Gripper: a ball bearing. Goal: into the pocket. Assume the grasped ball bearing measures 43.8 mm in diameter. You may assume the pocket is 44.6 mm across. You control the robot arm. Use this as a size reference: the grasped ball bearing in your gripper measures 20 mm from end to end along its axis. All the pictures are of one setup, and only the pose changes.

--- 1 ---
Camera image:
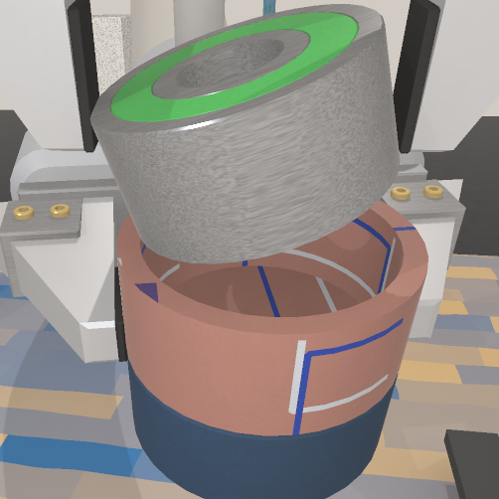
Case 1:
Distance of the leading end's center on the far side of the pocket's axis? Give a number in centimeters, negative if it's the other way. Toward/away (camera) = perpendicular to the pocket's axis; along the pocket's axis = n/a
0.20

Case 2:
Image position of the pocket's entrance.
(269, 237)

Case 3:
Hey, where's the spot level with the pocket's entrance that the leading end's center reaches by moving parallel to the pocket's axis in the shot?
(258, 231)

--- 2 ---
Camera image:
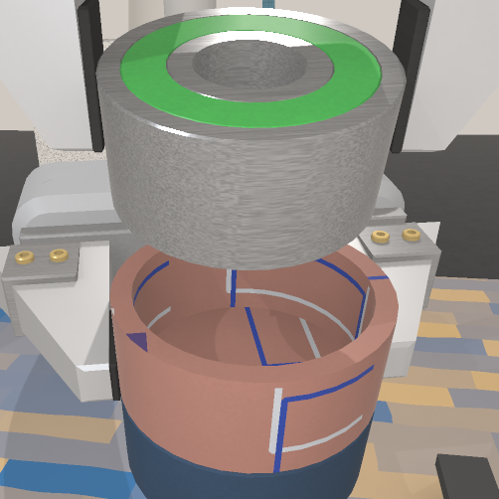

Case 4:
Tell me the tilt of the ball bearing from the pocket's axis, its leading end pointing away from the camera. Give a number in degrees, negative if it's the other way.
9

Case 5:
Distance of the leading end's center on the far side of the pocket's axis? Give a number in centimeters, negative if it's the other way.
0.14

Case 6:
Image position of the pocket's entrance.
(252, 287)

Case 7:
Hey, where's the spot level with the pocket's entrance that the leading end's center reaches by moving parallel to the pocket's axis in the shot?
(238, 282)

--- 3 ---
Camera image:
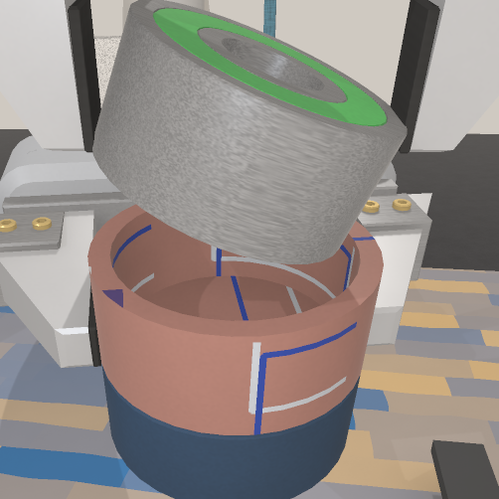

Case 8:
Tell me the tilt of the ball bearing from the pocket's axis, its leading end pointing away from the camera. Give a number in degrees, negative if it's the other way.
-1

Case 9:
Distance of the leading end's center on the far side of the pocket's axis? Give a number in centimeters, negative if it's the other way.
-0.19

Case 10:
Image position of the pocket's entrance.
(234, 247)

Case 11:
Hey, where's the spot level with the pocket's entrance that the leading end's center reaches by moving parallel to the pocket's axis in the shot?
(220, 252)

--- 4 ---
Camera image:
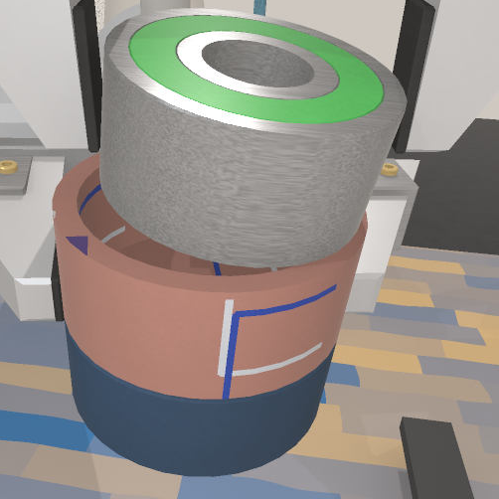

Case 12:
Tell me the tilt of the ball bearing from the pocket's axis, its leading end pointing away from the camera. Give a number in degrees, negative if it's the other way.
4

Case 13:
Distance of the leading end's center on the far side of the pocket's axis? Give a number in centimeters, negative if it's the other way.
0.09

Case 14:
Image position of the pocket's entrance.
(211, 199)

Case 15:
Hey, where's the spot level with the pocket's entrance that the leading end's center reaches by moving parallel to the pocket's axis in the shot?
(230, 199)

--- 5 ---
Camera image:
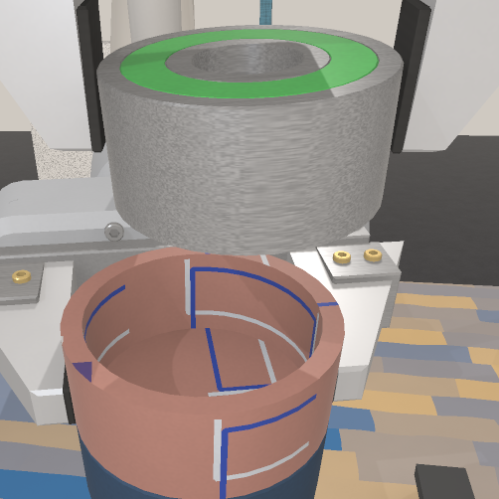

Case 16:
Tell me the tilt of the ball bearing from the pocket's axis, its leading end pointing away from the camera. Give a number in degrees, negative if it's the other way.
1

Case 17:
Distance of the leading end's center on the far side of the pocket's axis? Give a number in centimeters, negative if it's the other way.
0.28

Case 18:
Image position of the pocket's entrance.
(202, 314)

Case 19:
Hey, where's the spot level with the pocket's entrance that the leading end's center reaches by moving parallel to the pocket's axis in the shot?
(240, 306)

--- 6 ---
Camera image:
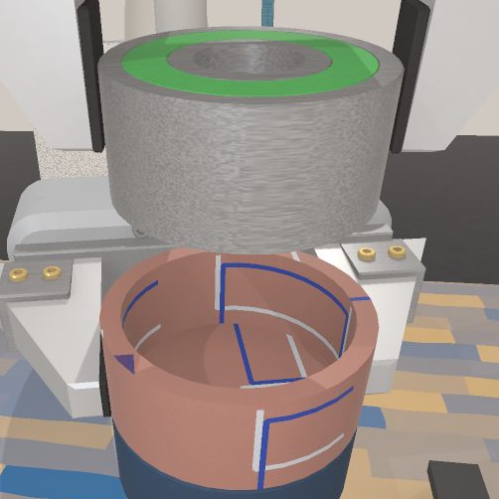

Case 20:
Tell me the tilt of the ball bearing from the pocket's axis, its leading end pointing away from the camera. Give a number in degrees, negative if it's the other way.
0

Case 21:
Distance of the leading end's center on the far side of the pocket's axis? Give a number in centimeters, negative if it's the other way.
0.00

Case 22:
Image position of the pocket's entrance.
(237, 308)

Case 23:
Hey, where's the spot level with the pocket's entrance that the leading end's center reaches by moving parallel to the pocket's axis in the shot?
(237, 308)

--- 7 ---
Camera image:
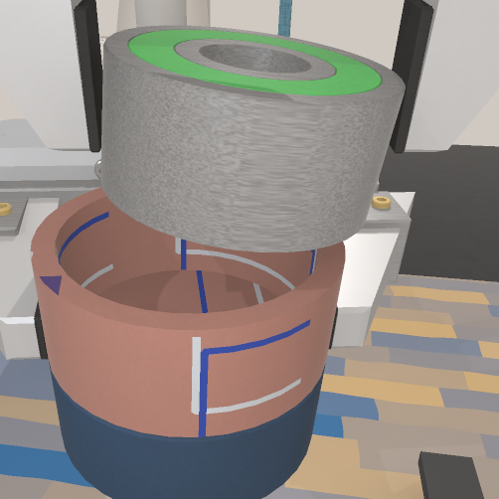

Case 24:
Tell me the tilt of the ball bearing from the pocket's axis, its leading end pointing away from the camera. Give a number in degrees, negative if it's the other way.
-2

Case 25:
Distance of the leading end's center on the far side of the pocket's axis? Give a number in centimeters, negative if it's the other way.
0.30

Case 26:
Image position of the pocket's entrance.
(188, 237)

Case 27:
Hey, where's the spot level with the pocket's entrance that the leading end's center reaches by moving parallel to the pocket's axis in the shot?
(232, 230)

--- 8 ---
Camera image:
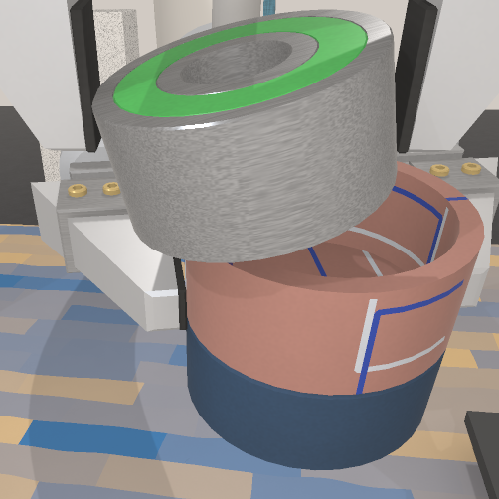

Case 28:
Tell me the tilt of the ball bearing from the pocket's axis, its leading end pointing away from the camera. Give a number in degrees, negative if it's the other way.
3

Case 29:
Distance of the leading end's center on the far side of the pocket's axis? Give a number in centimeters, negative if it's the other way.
-0.72

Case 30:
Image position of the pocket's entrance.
(329, 207)

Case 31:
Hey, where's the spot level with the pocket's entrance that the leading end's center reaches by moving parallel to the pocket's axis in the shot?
(255, 221)
